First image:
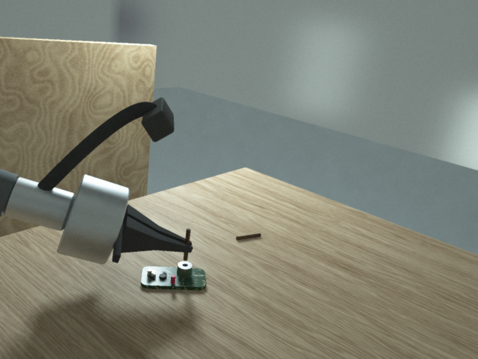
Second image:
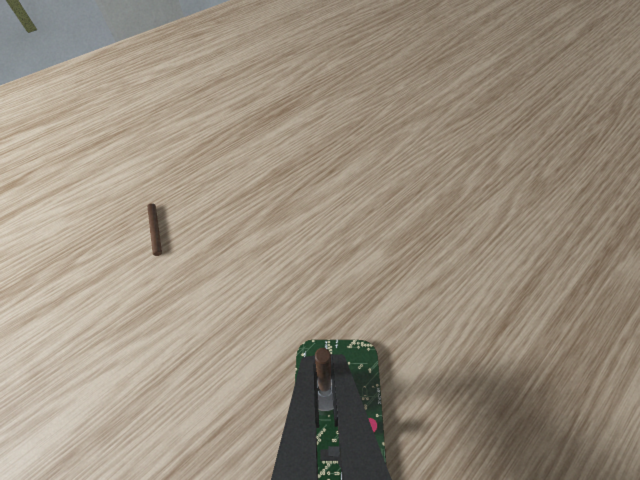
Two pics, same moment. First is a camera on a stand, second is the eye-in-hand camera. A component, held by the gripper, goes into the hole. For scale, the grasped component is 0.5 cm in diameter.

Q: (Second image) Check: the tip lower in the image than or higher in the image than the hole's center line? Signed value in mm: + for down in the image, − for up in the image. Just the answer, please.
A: 0.3
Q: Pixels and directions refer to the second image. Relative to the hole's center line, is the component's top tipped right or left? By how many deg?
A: 0°
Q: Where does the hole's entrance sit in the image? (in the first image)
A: [185, 265]
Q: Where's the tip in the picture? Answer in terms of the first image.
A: [185, 259]
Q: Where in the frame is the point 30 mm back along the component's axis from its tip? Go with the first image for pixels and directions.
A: [187, 236]
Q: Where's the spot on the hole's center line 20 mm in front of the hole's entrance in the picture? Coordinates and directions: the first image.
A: [186, 249]
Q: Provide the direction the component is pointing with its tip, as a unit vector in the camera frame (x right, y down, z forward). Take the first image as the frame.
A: [-0.13, 0.93, 0.34]
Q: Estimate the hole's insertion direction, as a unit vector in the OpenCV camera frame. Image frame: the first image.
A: [-0.13, 0.93, 0.34]
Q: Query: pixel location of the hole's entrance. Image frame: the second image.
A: [324, 388]
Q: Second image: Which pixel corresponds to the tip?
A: [324, 385]
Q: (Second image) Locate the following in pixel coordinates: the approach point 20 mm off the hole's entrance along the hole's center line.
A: [324, 375]
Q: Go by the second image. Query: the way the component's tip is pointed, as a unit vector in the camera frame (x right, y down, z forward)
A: [0.02, 0.58, 0.81]
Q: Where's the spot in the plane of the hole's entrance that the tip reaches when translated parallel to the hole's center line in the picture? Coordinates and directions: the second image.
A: [324, 388]
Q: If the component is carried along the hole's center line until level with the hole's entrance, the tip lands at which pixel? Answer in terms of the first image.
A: [184, 265]
